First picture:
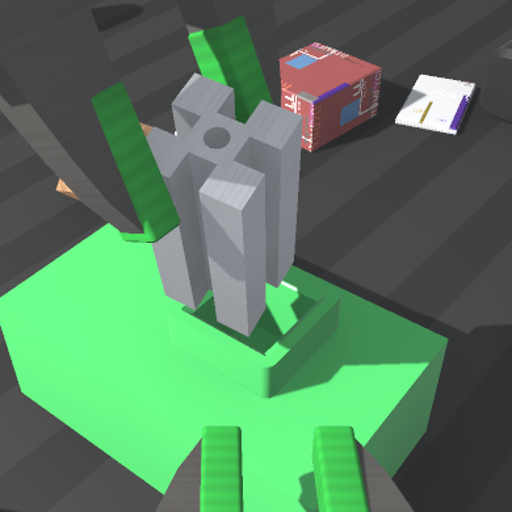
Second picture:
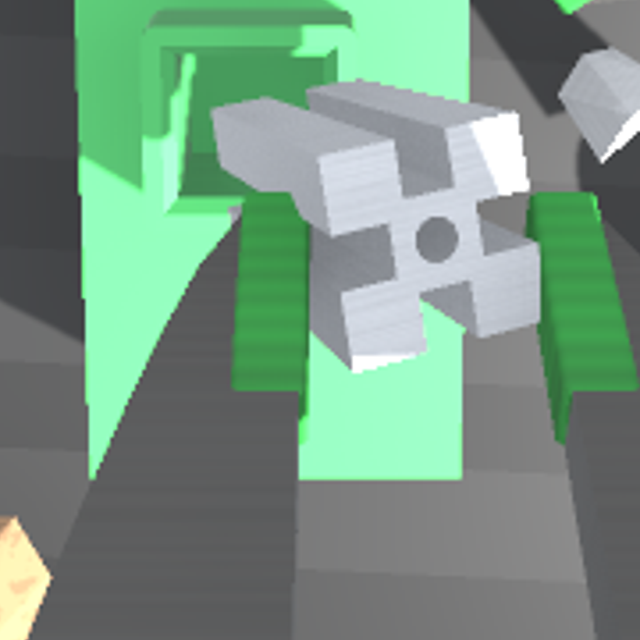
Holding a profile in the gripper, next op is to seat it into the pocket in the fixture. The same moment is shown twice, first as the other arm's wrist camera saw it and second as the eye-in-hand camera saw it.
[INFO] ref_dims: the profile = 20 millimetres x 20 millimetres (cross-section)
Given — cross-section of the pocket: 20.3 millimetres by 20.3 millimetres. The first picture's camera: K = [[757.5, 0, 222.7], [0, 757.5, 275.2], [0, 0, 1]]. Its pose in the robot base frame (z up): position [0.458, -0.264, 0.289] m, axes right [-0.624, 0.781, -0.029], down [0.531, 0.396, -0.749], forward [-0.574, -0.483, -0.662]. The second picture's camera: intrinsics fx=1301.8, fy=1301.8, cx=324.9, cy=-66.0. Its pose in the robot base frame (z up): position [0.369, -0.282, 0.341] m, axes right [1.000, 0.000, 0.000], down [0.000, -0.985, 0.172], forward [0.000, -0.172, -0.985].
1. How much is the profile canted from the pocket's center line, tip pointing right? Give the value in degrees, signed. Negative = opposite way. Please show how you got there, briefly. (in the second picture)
Tip at (299, 170)
30 mm back along its center line: (376, 209)
If it were straight, that would be at (293, 270)
The difference has a component of 75.3 px right
At about 9.48 px/mm, that's 75.3 / 9.48 = 7.9 mm
Its tail end leans asin(7.9 / 30) = 15° that way, so its tip points left
Answer: -15
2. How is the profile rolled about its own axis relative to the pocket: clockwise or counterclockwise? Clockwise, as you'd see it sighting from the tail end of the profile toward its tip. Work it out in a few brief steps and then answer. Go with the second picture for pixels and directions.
Across its tip, its midline runs from (286, 93) to (311, 247)
Matched to the pocket, that would run from (296, 91) to (301, 248)
So it's rolled about 8° counterclockwise
Answer: Counterclockwise
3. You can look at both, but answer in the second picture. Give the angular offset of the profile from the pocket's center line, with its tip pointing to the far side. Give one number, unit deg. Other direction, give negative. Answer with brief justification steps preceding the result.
Tip at (299, 170)
30 mm back along its center line: (376, 209)
If it were straight, that would be at (293, 270)
The difference has a component of 62.8 px to the near side
At about 8.97 px/mm, that's 62.8 / 8.97 = 7.0 mm
Its tail end leans asin(7.0 / 30) = 13° that way, so its tip points to the far side
Answer: 13
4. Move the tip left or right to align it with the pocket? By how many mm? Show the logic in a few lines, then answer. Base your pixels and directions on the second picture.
Tip at (299, 170), pocket at (249, 131)
Gap along the axis ≈ 11.5 mm
Pushed straight in, it lands at (300, 140)
Its miss has a component of 51.9 px right
Scale that way ≈ 7.33 px/mm
Offset = 51.9 / 7.33 = 7.1 mm
Answer: Left, 7.1 mm
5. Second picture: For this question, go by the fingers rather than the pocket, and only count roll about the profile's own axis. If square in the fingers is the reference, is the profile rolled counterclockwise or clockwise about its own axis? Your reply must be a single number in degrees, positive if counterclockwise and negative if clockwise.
10
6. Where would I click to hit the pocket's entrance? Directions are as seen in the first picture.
(254, 301)
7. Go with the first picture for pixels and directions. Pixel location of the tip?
(230, 278)
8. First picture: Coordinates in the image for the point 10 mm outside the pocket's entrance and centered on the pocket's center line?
(254, 268)
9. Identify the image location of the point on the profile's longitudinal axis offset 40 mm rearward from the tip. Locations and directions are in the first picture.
(219, 165)
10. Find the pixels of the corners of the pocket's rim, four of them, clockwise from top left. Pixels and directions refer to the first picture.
(191, 308), (246, 261), (317, 295), (264, 348)
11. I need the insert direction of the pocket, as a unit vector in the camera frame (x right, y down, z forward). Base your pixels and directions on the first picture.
[0.03, 0.75, 0.66]
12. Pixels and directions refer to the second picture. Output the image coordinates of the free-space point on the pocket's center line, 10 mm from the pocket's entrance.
(245, 156)
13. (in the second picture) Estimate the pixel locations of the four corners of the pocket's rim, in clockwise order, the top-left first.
(173, 59), (324, 59), (324, 202), (176, 202)
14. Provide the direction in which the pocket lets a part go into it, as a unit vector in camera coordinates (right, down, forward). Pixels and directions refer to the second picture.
[0.00, -0.17, 0.99]
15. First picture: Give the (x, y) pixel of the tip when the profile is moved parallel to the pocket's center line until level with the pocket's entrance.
(231, 316)
